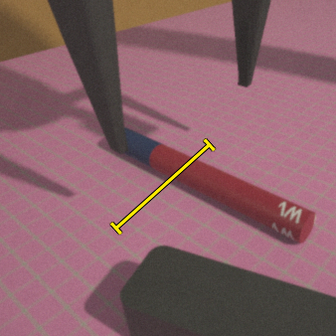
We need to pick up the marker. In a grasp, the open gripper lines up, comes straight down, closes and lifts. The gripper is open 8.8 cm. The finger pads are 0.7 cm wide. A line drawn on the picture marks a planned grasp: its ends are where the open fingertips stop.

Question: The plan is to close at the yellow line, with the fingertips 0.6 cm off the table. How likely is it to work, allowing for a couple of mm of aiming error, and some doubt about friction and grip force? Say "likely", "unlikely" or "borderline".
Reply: likely
